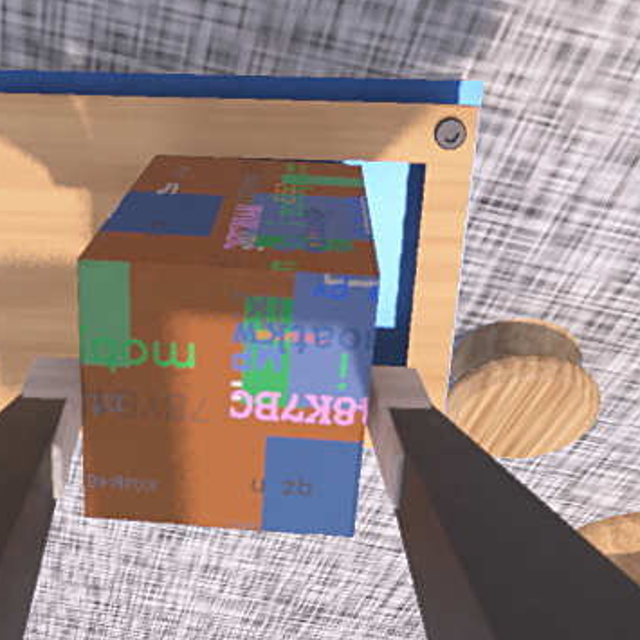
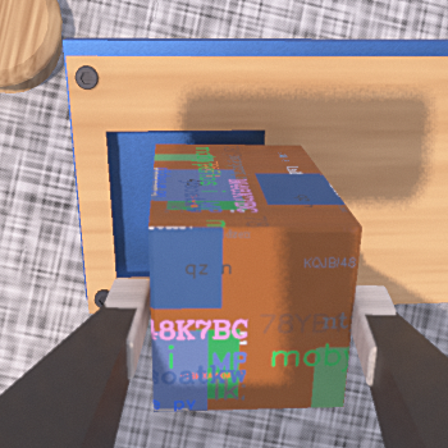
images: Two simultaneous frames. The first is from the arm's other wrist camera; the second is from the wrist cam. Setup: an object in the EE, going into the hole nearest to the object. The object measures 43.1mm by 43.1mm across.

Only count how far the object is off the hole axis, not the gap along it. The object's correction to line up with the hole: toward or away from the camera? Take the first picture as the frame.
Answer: Away
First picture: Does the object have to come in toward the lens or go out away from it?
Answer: out
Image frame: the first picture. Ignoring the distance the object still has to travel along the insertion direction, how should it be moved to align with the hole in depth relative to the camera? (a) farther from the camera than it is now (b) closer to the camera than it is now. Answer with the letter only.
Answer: a
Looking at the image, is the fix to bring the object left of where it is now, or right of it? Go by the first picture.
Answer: The fix is to bring it right.
